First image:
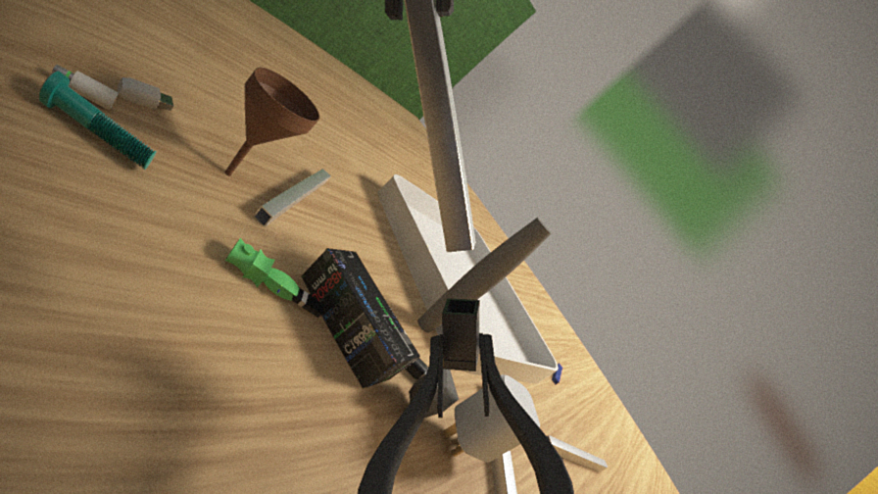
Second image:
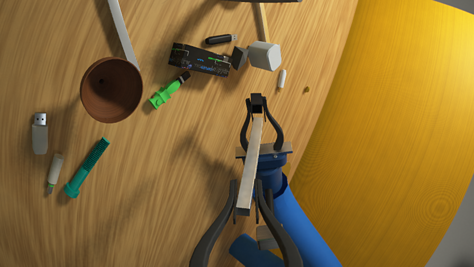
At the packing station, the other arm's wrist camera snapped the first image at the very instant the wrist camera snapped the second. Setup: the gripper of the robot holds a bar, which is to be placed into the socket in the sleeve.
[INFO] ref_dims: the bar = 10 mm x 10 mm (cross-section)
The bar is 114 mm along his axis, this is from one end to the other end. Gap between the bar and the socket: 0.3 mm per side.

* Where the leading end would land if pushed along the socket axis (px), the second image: [257, 108]
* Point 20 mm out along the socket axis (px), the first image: [461, 259]
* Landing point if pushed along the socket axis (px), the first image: [461, 306]
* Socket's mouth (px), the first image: [461, 306]
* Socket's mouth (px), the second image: [256, 108]

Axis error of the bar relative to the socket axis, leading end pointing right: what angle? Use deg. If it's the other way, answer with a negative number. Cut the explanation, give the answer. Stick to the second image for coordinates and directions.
7.9

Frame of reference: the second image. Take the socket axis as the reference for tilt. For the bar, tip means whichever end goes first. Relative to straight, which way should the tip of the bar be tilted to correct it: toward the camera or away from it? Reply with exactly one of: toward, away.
toward
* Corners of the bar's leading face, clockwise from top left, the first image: [450, 244], [475, 241], [473, 249], [446, 252]
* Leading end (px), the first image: [461, 247]

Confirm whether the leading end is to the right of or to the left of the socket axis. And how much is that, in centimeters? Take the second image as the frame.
0.01 cm right

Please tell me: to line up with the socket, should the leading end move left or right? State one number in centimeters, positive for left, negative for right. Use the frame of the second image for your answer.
0.01
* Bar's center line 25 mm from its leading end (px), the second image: [255, 135]
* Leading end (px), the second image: [258, 121]

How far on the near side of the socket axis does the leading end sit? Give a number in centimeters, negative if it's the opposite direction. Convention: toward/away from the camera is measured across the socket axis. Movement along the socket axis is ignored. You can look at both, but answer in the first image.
0.01
